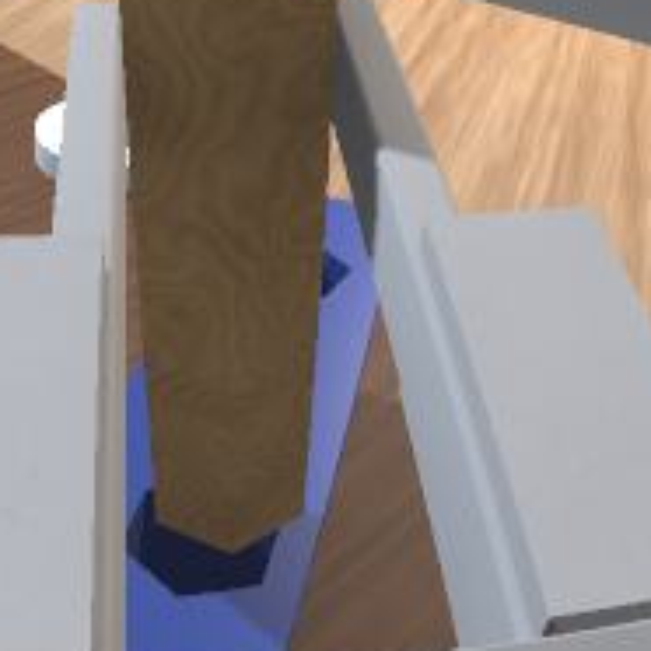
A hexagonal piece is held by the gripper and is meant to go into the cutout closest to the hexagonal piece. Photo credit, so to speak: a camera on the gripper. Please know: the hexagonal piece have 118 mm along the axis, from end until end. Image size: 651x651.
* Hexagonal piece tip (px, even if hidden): x=227, y=490
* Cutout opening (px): x=201, y=536
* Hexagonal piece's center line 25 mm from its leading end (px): x=227, y=402
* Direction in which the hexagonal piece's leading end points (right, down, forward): [0.03, 0.84, 0.54]
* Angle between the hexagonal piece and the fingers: 90.0°
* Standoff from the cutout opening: 8.1 mm
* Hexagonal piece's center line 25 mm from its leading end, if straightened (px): x=244, y=392
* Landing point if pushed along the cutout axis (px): x=222, y=518

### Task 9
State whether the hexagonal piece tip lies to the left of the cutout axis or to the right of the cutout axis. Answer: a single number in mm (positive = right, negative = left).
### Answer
3.3

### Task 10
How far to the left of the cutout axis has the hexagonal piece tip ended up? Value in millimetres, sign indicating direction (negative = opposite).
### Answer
-3.3

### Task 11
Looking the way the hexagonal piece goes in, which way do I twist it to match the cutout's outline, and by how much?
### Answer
Clockwise, 18.8°

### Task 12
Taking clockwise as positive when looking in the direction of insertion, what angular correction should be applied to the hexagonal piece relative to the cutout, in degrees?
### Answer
18.8°

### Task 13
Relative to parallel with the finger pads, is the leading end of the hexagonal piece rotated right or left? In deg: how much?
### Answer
0.0°

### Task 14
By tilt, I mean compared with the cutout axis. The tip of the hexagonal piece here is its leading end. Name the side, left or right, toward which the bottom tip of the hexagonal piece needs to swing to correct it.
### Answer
left

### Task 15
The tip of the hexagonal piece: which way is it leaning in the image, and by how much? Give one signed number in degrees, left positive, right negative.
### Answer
-6.0°

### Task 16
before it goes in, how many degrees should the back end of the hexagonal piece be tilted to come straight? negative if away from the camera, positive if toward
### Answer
-6.5°

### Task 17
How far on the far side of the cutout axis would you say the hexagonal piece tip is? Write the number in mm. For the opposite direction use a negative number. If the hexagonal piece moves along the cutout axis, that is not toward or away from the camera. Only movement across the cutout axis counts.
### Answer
5.5

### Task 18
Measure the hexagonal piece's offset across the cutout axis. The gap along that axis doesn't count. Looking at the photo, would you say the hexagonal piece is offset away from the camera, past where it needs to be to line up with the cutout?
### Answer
Yes
